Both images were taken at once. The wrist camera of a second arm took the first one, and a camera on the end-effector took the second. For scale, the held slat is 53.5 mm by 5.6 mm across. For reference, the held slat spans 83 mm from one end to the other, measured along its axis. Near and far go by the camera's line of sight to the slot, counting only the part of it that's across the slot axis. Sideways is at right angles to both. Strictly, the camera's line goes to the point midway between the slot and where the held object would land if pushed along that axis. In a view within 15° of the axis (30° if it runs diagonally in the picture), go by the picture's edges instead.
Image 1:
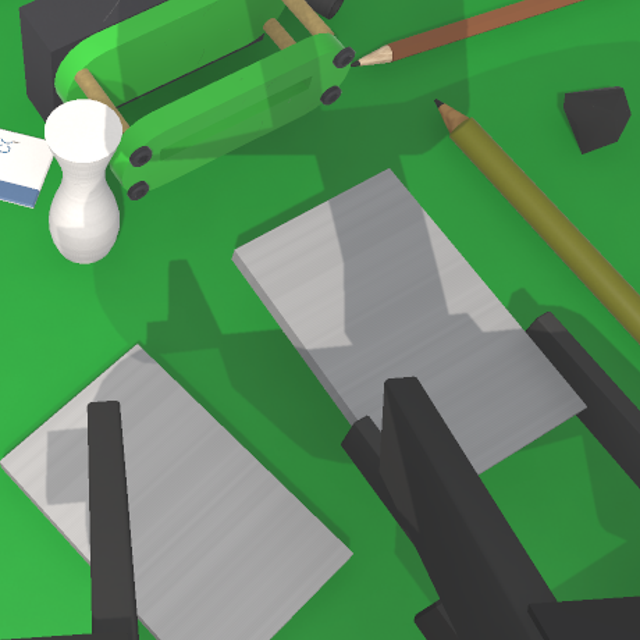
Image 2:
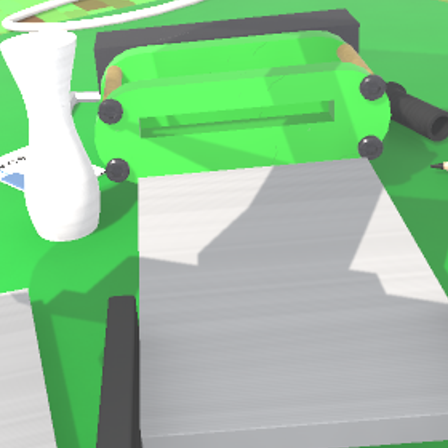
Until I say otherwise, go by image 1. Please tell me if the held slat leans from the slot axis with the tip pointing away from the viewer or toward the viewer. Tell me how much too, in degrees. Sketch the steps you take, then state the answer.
If it were straight, the held slat would be seen about 70° from end-on
It's seen about 72° from end-on
Its tail end leans 72 - 70 = 2° away from the viewer, so its tip points toward the viewer
Answer: 2° toward
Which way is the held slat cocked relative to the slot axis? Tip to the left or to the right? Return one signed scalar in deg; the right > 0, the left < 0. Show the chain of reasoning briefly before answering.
Tip at (310, 212)
50 mm back along its center line: (420, 354)
If it were straight, that would be at (421, 352)
The difference has a component of 2.4 px to the left
At about 3.9 px/mm, that's 2.4 / 3.9 = 0.6 mm
Its tail end leans asin(0.6 / 50) = 1° that way, so its tip points to the right
Answer: 1
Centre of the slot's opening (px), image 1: (236, 118)
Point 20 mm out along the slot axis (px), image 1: (274, 166)
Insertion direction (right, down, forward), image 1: [-0.49, -0.78, 0.39]
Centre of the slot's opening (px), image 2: (236, 119)
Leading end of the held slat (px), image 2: (252, 177)
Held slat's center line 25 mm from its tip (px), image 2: (267, 232)
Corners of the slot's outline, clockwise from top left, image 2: (138, 117), (334, 100), (334, 121), (140, 138)
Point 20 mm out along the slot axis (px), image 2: (244, 147)
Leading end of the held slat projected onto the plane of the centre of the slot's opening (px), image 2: (235, 119)
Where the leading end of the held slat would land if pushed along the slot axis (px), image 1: (236, 118)
